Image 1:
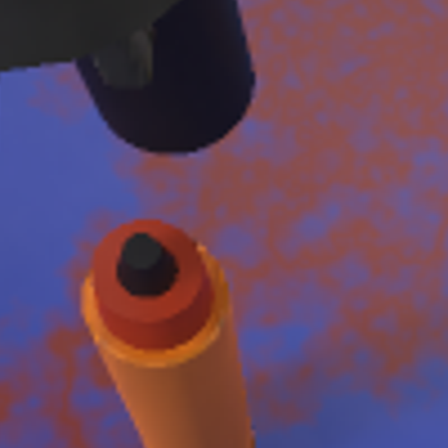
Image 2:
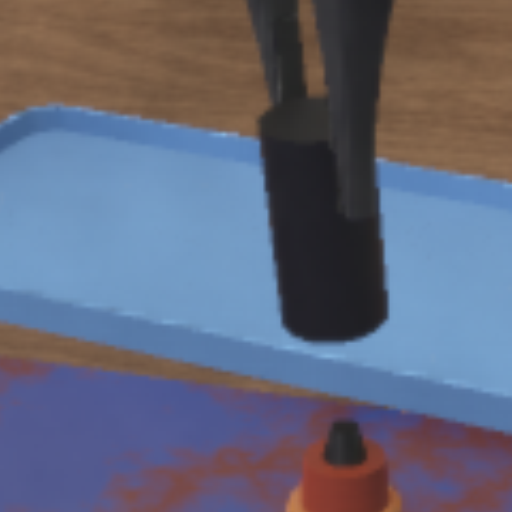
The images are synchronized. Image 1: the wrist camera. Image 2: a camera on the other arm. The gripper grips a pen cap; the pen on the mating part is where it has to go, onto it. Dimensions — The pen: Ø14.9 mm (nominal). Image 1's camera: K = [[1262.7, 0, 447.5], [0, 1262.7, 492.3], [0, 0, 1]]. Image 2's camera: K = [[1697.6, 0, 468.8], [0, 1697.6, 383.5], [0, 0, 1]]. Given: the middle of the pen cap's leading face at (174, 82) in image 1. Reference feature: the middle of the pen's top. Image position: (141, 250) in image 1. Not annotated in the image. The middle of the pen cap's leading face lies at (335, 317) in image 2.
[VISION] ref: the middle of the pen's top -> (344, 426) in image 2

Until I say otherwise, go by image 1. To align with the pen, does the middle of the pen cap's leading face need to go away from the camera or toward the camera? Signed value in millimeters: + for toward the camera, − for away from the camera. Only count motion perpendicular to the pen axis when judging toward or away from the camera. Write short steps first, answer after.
Image 1: bottom at (174, 82), pen at (141, 250)
Image 2: bottom at (335, 317), pen at (344, 426)
Let g be the gap along the axis, d the offset away from image 1's camera, and s the offset to the right in image 1
s ≈ 8.2 mm
In image 1 it looks 16.6 mm out along the axis: 0.42 g + 0.9 d - 0.06 s = 16.6
In image 2 it looks 18.2 mm out along the axis: 0.86 g + 0.41 d + 0.31 s = 18.2
Solving: g = 11.8 mm, d = 13.5 mm
Answer: 13.5
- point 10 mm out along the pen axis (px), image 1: (129, 212)
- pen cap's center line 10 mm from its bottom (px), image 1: (155, 30)
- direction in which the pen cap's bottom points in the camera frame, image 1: [-0.01, 0.22, 0.97]
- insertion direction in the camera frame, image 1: [-0.10, 0.23, 0.97]
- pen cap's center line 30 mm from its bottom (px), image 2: (318, 151)
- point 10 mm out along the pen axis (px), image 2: (344, 372)
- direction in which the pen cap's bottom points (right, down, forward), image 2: [0.05, 0.84, 0.53]
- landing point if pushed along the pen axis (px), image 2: (335, 379)
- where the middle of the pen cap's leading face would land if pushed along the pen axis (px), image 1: (185, 136)

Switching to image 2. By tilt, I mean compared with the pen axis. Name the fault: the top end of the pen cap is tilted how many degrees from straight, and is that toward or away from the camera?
3 degrees toward the camera

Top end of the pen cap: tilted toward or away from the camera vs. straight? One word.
toward
